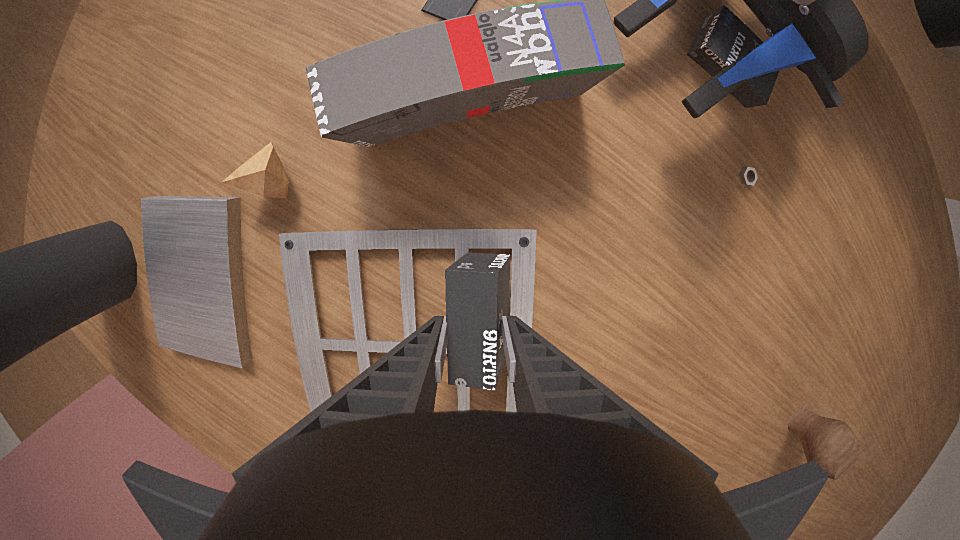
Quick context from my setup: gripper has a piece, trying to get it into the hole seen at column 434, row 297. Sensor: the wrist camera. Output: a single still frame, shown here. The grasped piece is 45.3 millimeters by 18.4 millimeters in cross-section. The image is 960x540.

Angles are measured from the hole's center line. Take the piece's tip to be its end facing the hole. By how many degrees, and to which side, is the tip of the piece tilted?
12.8° to the right
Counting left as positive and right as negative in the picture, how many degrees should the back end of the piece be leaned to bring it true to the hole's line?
-12.8°
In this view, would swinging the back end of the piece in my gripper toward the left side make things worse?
Yes
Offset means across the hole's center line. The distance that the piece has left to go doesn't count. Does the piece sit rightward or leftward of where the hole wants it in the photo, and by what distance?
Rightward, 24.1 mm
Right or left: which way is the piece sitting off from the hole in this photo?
right
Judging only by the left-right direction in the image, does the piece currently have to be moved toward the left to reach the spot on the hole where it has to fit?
Yes
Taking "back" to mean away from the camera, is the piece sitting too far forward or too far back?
too far forward
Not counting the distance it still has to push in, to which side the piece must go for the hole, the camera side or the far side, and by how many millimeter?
To the far side, 3.5 mm.
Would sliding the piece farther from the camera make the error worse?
No
